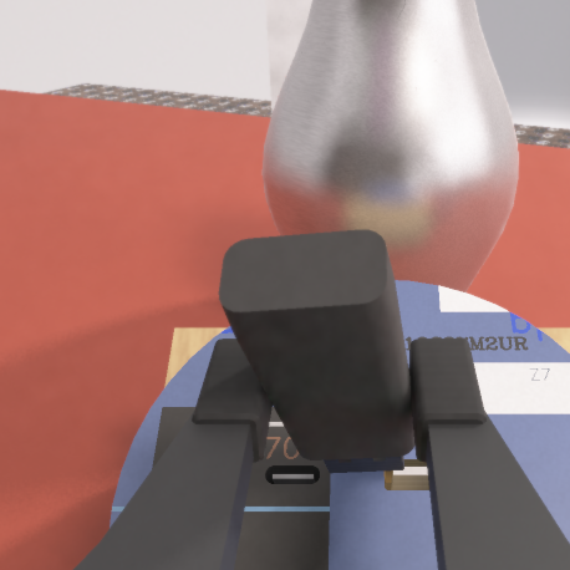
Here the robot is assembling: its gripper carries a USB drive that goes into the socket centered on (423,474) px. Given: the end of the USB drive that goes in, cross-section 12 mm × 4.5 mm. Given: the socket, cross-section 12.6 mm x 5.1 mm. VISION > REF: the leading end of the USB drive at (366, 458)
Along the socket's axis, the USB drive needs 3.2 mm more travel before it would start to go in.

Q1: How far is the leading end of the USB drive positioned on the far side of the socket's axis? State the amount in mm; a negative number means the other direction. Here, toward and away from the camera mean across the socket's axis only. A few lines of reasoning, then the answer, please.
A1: Leading end at (366, 458), socket at (423, 474)
Gap along the axis ≈ 3.2 mm
Pushed straight in, it lands at (366, 465)
Its miss has a component of 1.6 px away from the camera
Scale that way ≈ 5.99 px/mm
Offset = 1.6 / 5.99 = 0.3 mm
So: 0.3
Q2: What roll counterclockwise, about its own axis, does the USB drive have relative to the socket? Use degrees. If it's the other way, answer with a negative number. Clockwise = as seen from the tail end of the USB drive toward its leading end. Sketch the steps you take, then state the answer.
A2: Across its leading end, its midline runs from (329, 460) to (404, 456)
Matched to the socket, that would run from (329, 460) to (404, 456)
So it's rolled about 0°
So: 0
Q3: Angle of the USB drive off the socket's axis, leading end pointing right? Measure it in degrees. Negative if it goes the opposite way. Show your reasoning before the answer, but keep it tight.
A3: Leading end at (366, 458)
50 mm back along its center line: (307, 282)
If it were straight, that would be at (369, 283)
The difference has a component of 62.3 px left
At about 9.87 px/mm, that's 62.3 / 9.87 = 6.3 mm
Its tail end leans asin(6.3 / 50) = 7° that way, so its leading end points right
So: 7
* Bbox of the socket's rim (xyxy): [383, 459, 463, 490]
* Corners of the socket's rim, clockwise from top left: (383, 459), (460, 459), (463, 490), (384, 490)
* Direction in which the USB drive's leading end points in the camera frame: [0.13, 0.55, 0.82]
